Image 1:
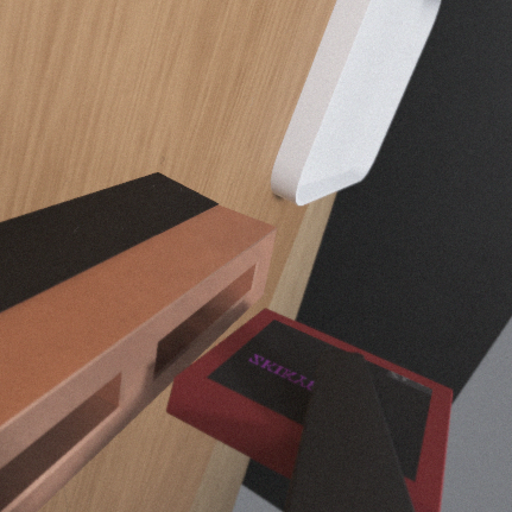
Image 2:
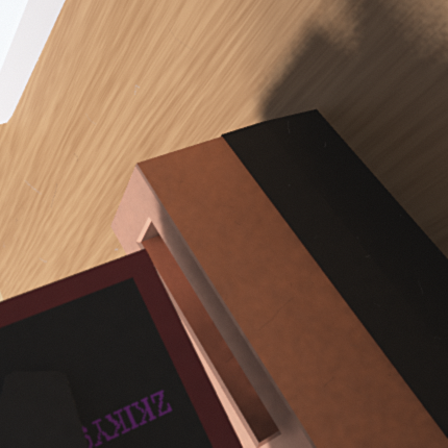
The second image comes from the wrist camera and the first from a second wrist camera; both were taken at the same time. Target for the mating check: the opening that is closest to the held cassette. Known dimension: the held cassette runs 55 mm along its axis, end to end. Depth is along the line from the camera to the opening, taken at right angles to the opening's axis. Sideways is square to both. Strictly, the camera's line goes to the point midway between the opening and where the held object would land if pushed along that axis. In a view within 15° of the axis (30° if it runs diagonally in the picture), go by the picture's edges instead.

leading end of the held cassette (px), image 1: (223, 350)
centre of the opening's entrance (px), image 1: (214, 311)
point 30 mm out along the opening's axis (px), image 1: (320, 359)
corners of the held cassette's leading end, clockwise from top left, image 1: (173, 376), (264, 307), (257, 332), (164, 411)
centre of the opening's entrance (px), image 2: (199, 325)
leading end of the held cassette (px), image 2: (191, 362)
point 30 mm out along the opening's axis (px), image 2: (58, 385)
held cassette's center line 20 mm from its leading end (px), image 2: (91, 407)
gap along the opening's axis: 7 mm
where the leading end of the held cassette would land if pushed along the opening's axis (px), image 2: (225, 347)
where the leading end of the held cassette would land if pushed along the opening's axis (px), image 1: (197, 338)

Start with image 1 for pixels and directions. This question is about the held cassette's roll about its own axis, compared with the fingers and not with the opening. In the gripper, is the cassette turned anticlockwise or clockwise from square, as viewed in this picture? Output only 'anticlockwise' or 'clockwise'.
clockwise

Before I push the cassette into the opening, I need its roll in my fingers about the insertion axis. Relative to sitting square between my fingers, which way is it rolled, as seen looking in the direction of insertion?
Clockwise

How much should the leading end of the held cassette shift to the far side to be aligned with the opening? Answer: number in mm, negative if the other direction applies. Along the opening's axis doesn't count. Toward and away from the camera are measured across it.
2

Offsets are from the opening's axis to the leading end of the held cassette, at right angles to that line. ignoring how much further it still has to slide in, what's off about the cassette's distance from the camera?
it's too close

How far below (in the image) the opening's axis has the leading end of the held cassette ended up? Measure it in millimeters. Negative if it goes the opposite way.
7

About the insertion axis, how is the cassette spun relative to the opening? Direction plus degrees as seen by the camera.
CW 10°

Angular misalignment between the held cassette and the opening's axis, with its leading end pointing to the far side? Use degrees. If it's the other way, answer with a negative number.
0
